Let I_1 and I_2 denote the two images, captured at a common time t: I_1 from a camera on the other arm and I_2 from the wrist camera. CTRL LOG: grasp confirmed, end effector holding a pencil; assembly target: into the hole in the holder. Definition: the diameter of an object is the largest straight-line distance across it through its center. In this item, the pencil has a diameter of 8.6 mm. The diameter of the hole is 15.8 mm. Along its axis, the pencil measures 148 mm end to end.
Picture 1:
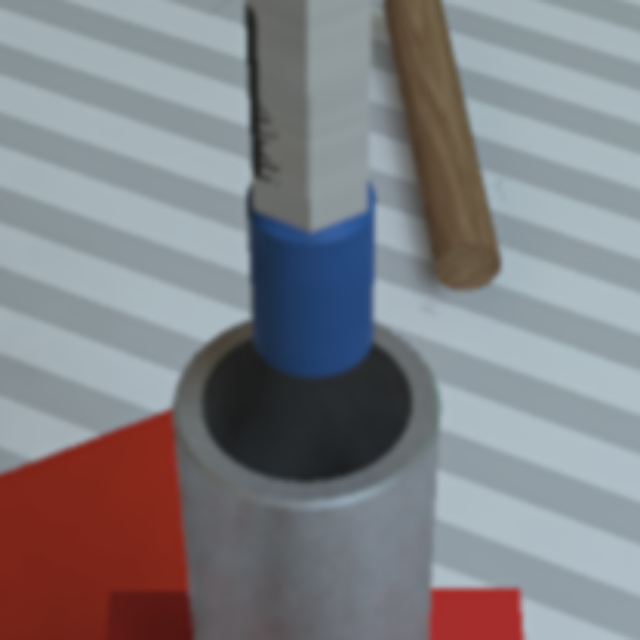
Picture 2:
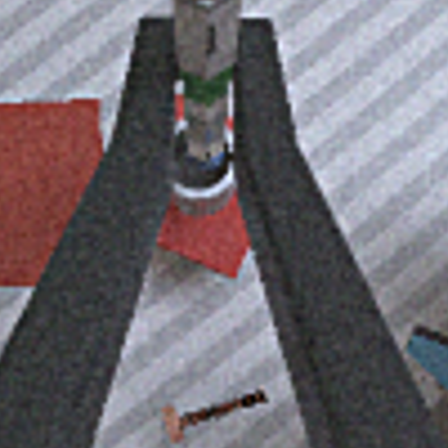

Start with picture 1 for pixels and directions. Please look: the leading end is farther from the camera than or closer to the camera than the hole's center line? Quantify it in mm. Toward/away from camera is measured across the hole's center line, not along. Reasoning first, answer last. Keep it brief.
Leading end at (313, 342), hole at (307, 400)
Gap along the axis ≈ 7.8 mm
Pushed straight in, it lands at (314, 414)
Its miss has a component of 14.0 px closer to the camera
Scale that way ≈ 10.06 px/mm
Offset = 14.0 / 10.06 = 1.4 mm
Answer: Closer, 1.4 mm
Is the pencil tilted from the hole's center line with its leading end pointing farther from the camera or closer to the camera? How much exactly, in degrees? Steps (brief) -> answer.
If it were straight, the pencil would be seen about 43° from end-on
It's seen about 43° from end-on
Its top leans 43 - 43 = 0°
Answer: 0 degrees
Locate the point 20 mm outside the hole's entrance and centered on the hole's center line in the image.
(303, 202)
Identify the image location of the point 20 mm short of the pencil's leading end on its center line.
(310, 126)
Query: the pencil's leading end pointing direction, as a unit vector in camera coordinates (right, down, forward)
[-0.06, 0.67, 0.74]
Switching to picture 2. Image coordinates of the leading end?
(205, 152)
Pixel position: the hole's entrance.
(198, 157)
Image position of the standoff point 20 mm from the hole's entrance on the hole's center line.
(198, 144)
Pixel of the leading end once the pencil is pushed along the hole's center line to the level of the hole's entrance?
(205, 157)
